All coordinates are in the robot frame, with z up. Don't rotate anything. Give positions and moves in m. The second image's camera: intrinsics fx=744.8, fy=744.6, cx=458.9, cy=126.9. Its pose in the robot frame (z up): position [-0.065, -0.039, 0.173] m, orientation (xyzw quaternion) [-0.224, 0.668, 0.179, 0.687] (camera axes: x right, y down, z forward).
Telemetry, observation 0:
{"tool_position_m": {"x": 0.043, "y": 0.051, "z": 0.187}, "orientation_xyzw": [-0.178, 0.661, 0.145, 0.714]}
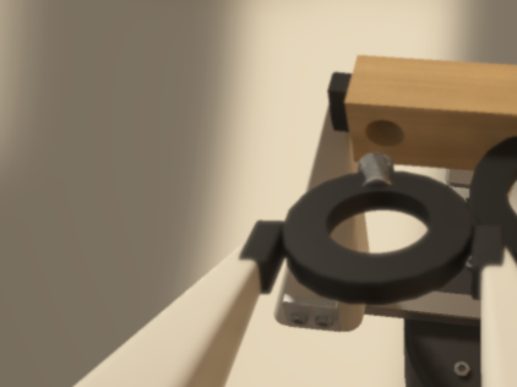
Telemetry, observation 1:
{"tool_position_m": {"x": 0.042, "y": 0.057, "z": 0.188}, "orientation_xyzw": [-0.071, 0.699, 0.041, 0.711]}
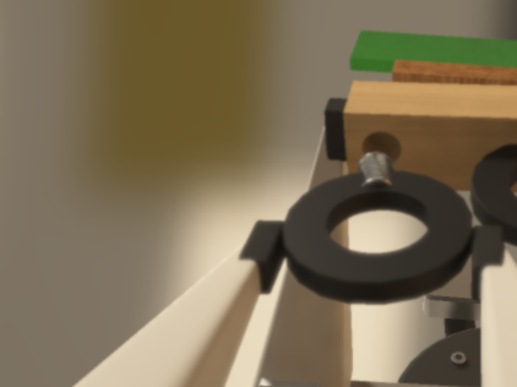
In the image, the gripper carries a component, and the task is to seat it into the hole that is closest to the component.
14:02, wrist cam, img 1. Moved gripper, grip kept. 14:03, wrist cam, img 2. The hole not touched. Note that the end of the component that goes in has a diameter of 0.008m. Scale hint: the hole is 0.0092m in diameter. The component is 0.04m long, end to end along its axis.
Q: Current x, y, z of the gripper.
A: {"x": 0.042, "y": 0.057, "z": 0.188}
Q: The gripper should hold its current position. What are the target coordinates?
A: {"x": 0.042, "y": 0.057, "z": 0.188}
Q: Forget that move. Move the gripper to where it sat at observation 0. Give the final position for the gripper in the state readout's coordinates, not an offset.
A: {"x": 0.043, "y": 0.051, "z": 0.187}
